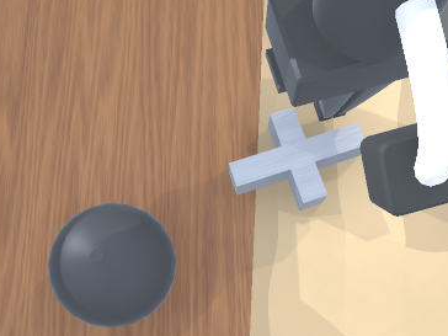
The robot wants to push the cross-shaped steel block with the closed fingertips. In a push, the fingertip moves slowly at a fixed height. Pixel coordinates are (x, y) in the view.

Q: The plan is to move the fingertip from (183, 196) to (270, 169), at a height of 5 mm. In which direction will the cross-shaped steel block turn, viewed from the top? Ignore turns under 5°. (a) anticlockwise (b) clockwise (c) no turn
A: c
